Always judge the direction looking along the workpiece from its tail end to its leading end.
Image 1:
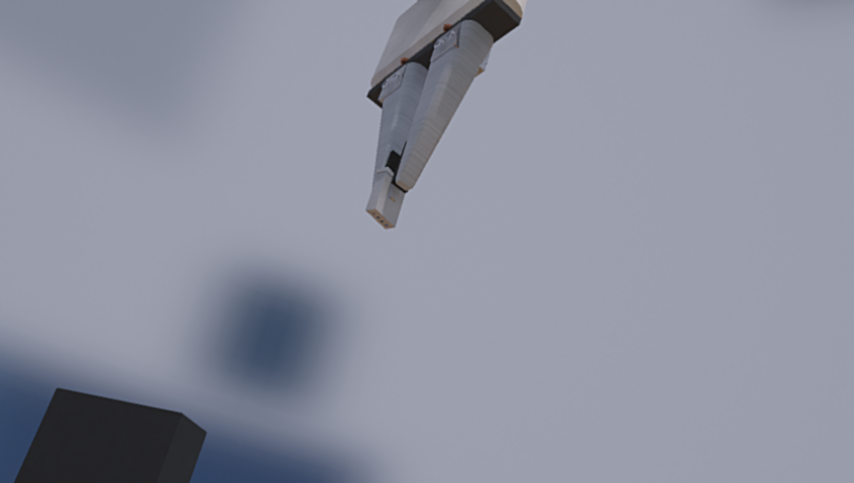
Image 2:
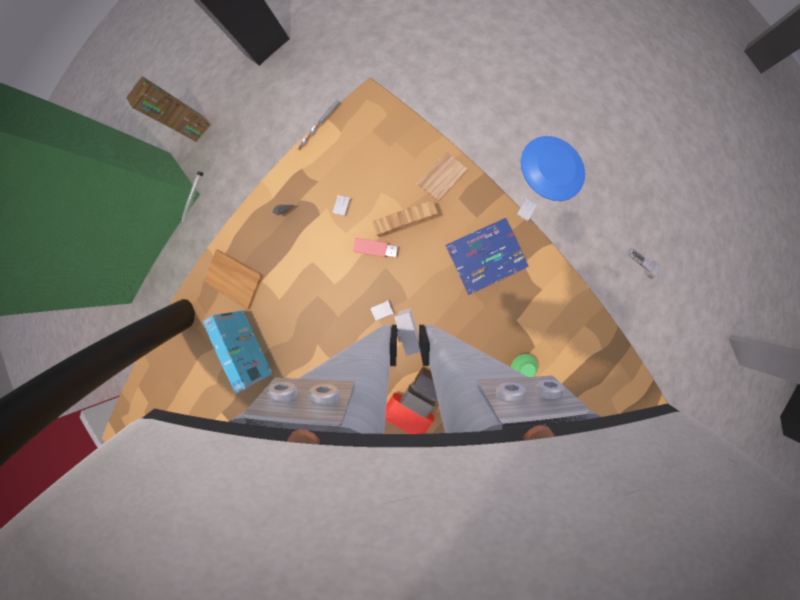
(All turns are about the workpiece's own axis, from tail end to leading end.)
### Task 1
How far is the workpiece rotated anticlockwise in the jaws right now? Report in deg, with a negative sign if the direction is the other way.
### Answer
17

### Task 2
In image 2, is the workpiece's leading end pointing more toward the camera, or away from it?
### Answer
away

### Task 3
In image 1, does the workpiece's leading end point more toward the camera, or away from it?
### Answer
toward
